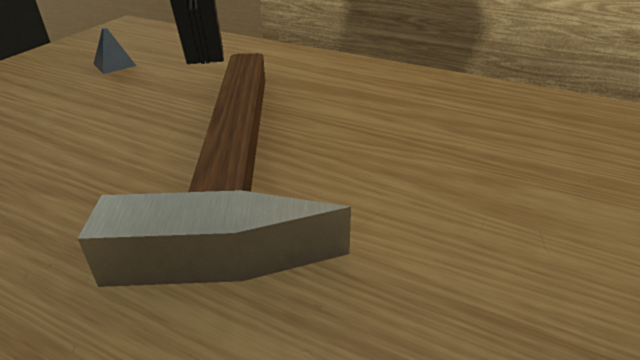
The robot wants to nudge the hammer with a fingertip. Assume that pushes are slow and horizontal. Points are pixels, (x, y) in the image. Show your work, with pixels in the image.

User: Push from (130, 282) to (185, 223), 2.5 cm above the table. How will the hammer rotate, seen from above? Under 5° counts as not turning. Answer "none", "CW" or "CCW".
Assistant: Center of mass: (206, 220)
Looking along the push, its line passes 0.1 cm left of the center of mass.
That leaves almost no lever to turn it.
Answer: none
